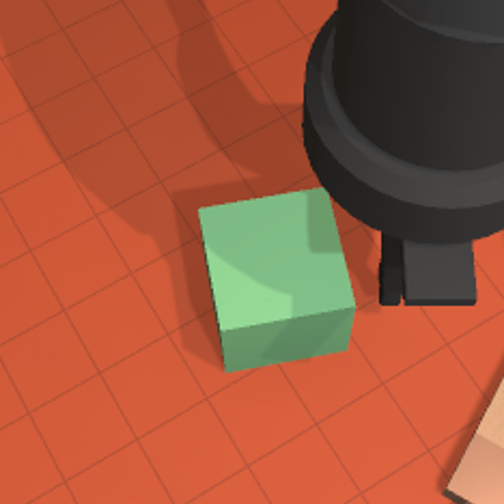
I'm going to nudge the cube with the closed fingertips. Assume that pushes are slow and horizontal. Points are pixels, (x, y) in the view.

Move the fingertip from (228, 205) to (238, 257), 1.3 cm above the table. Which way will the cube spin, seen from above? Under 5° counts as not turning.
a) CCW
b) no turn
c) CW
a
